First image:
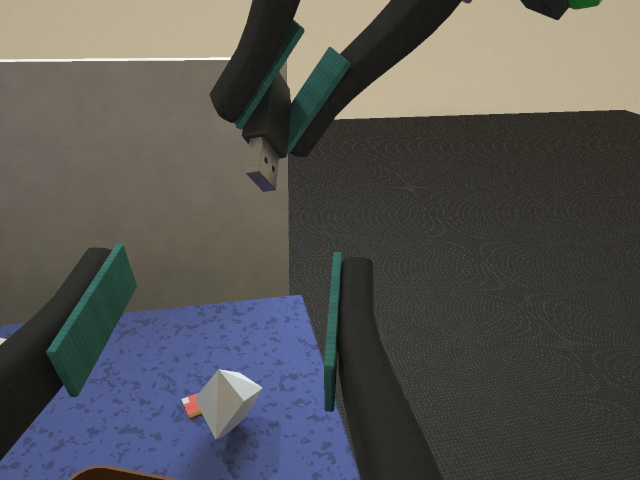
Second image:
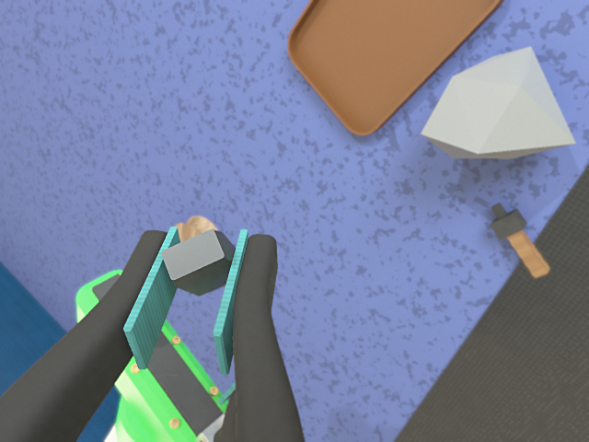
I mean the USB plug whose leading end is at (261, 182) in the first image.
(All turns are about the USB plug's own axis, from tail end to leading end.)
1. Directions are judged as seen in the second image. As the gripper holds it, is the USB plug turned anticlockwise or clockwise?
Anticlockwise

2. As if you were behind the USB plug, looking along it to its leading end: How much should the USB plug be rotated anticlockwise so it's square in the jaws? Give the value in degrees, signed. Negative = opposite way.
-27.5
